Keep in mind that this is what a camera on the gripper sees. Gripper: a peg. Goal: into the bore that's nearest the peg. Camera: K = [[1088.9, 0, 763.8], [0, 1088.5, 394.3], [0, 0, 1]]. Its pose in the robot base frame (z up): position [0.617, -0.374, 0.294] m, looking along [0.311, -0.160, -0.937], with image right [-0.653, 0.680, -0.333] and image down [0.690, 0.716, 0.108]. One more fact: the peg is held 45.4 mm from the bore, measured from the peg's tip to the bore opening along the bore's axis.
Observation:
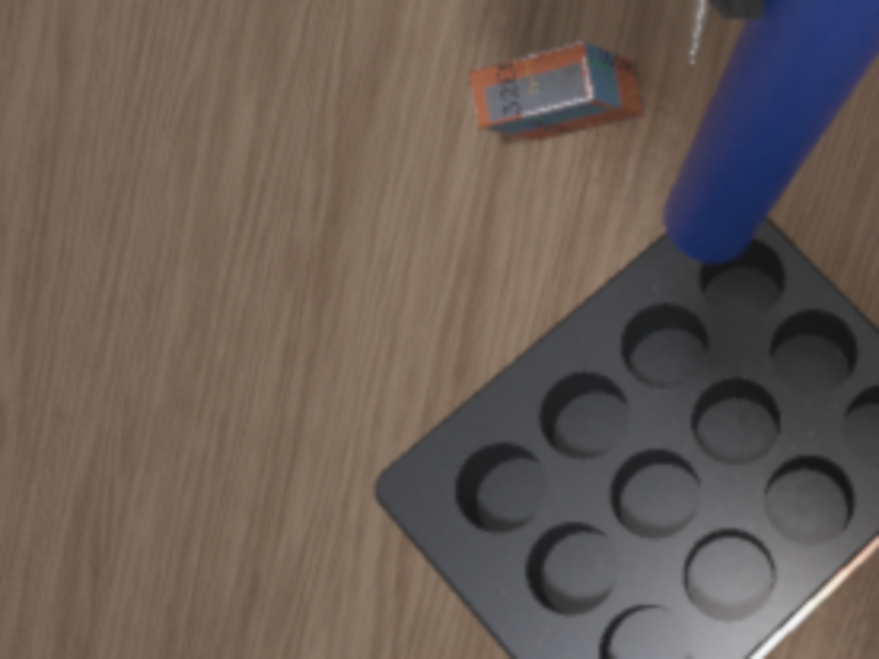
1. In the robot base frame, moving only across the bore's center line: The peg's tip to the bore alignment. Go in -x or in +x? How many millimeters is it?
-x, 6.3 mm
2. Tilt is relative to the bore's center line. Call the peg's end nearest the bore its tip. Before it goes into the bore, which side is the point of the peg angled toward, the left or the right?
It's angled toward the left.
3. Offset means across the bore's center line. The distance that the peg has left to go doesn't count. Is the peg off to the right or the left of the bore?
It's off to the left.
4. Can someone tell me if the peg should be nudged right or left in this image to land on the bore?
It should be nudged right.
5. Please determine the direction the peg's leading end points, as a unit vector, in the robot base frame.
[0.61, -0.17, -0.77]
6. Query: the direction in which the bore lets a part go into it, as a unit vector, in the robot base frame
[0.47, 0.00, -0.88]
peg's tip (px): [709, 218]
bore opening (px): [742, 277]
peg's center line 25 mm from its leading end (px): [736, 170]
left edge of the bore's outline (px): [698, 279]
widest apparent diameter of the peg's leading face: 93 px
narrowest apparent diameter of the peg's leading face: 84 px
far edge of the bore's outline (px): [740, 236]
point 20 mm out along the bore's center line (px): [742, 249]
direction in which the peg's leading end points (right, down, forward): [-0.26, 0.22, 0.94]
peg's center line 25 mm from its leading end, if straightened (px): [705, 168]
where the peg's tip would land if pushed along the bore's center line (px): [714, 288]
